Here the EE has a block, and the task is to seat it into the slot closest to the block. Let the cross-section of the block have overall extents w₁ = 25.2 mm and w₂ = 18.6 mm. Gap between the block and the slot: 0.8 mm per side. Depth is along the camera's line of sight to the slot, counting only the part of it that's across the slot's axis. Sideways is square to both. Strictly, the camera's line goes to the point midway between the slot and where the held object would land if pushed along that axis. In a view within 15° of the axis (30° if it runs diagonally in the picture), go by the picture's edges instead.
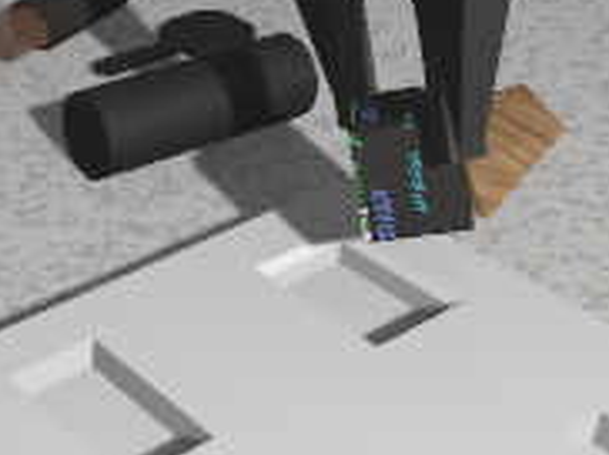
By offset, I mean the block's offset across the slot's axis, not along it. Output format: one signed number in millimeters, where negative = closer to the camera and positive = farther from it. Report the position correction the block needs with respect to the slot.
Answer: -9.2

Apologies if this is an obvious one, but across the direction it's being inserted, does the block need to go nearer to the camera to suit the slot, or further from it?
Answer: nearer

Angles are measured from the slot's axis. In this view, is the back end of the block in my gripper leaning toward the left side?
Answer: Yes

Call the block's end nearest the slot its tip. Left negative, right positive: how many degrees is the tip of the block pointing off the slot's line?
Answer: 16°

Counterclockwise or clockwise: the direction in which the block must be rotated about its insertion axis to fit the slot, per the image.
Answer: counterclockwise

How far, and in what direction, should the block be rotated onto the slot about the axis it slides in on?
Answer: 46 degrees counterclockwise

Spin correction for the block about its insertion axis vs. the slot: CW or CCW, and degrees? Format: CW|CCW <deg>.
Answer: CCW 46

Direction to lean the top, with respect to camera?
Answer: Toward the camera.

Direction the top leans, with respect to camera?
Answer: Away from the camera.

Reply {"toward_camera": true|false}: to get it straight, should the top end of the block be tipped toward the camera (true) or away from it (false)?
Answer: {"toward_camera": true}

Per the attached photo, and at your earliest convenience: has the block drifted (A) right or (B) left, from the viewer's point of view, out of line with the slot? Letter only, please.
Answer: A

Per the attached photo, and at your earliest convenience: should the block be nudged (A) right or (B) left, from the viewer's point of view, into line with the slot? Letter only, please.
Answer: B

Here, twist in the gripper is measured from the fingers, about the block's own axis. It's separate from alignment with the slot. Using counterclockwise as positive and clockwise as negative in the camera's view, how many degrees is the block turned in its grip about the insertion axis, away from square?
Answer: -27°

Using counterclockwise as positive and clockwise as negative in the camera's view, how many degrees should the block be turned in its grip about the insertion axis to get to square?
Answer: +27°

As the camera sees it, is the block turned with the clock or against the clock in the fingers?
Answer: with
